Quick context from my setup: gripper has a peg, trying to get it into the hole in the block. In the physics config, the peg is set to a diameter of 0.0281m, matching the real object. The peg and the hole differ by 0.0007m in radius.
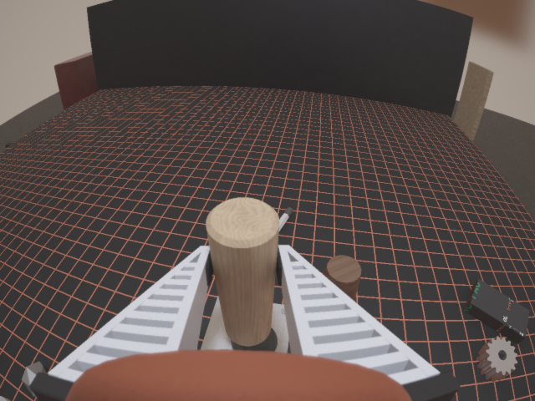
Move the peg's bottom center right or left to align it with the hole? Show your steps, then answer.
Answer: Bottom at (248, 326), hole at (254, 340)
Gap along the axis ≈ 10.2 mm
Pushed straight in, it lands at (248, 333)
Its miss has a component of 5.3 px left
Scale that way ≈ 1.58 px/mm
Offset = 5.3 / 1.58 = 3.4 mm
Answer: Right
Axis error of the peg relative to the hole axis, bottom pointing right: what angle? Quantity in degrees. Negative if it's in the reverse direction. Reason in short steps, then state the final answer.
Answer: Bottom at (248, 326)
50 mm back along its center line: (245, 280)
If it were straight, that would be at (245, 279)
The difference has a component of 0.3 px right
At about 2.1 px/mm, that's 0.3 / 2.1 = 0.1 mm
Its top leans asin(0.1 / 50) = 0° that way
Answer: 0
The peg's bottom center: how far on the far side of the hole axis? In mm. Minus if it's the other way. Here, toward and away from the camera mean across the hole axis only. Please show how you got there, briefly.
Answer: Bottom at (248, 326), hole at (254, 340)
Gap along the axis ≈ 10.2 mm
Pushed straight in, it lands at (248, 333)
Its miss has a component of 7.1 px away from the camera
Scale that way ≈ 1.38 px/mm
Offset = 7.1 / 1.38 = 5.1 mm
Answer: 5.1
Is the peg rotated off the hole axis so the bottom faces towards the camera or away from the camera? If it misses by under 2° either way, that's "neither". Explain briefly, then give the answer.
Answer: If it were straight, the peg would be seen about 27° from end-on
It's seen about 26° from end-on
Its top leans 27 - 26 = 1° towards the camera, so its bottom points away from the camera
Answer: neither
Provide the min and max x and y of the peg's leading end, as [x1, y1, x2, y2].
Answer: [228, 310, 267, 344]
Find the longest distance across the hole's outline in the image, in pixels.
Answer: 47 px
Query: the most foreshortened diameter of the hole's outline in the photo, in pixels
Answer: 41 px
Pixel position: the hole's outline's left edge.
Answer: (230, 341)
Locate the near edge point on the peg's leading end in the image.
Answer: (248, 344)
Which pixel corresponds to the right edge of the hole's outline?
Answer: (277, 339)
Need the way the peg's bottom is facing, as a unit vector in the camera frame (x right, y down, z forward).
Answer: [-0.03, 0.79, 0.62]
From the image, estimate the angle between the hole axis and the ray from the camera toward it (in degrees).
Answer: 24°
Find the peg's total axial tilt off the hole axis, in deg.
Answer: 0°
